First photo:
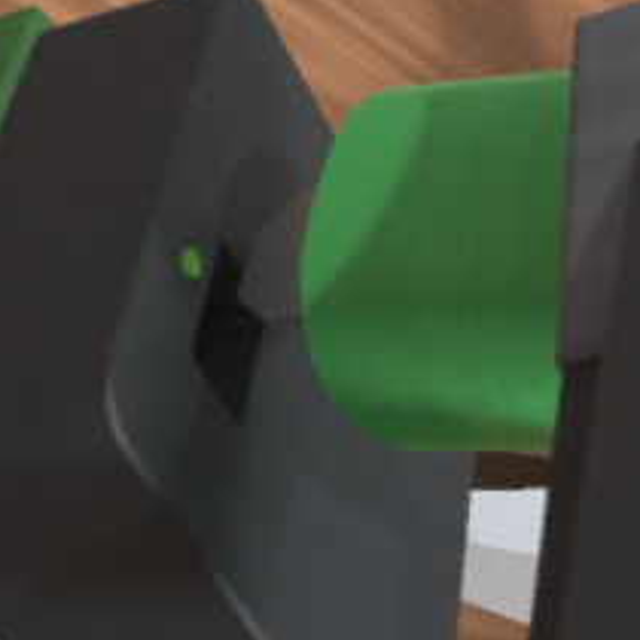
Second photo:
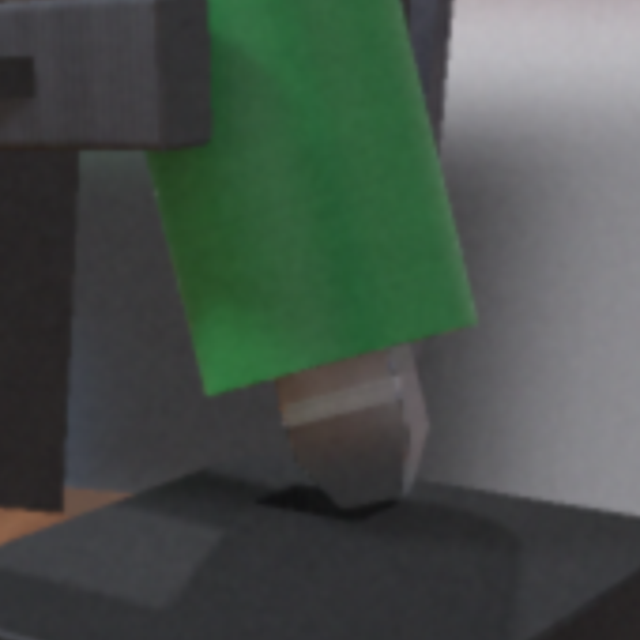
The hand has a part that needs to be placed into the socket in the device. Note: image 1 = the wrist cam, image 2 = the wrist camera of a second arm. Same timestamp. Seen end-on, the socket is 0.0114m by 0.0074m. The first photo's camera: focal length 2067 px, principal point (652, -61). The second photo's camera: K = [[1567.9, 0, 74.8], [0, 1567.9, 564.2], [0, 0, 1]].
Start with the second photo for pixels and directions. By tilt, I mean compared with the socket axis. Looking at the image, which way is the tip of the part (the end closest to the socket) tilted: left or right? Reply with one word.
right

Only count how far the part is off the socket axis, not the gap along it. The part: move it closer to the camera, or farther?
Farther

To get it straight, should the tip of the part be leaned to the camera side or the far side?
Lean it 12° to the far side.

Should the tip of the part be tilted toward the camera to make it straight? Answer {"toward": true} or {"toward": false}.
{"toward": false}

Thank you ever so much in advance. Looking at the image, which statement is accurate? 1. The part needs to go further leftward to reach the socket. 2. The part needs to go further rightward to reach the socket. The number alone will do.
1

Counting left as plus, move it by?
5 mm
